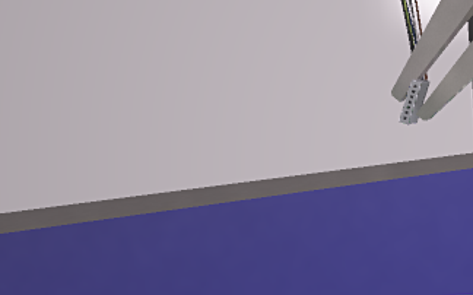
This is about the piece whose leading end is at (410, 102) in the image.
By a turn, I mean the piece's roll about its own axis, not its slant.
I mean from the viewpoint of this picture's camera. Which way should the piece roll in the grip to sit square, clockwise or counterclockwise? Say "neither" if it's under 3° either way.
Clockwise
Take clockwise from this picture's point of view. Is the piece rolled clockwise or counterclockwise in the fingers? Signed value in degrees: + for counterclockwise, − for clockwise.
20
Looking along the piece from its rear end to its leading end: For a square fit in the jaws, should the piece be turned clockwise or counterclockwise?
Counterclockwise
